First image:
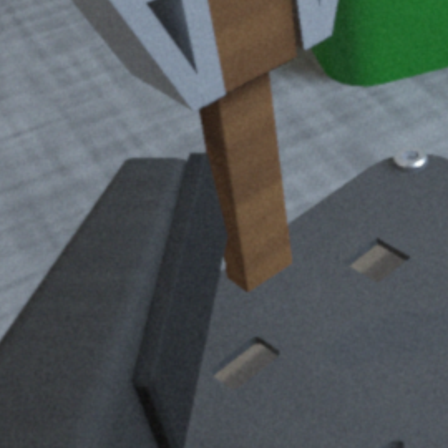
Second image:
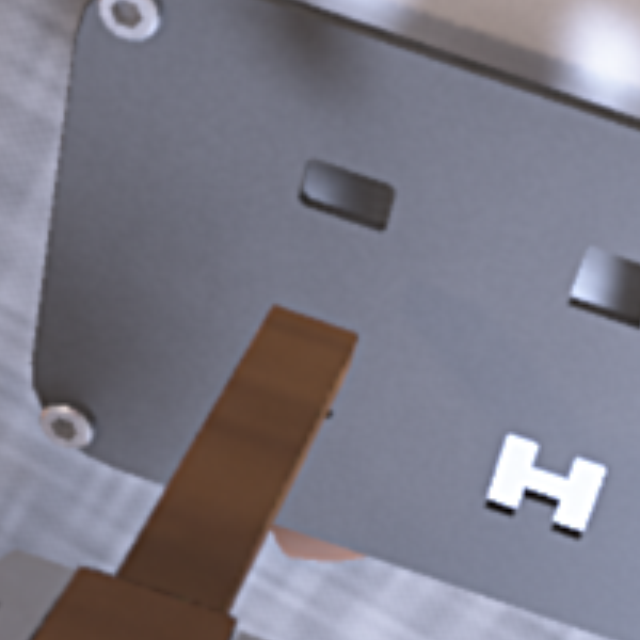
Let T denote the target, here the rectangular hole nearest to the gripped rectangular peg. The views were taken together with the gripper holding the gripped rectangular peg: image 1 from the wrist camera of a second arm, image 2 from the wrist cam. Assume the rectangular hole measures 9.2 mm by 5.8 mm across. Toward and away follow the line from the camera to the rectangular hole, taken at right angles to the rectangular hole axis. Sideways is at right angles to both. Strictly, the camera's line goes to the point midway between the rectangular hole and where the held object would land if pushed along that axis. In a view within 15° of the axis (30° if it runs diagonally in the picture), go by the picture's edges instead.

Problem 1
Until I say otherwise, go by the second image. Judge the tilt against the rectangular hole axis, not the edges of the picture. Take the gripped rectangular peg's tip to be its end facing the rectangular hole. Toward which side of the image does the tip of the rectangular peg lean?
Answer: Left
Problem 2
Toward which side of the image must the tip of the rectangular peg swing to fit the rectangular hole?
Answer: Right
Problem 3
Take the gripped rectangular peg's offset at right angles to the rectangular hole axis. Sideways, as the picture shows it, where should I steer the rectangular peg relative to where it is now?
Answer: Further left
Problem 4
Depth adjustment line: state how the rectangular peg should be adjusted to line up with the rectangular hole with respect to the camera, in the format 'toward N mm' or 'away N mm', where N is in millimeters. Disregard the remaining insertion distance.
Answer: toward 1.8 mm
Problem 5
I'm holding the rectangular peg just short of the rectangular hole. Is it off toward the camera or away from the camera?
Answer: It's off away from the camera.
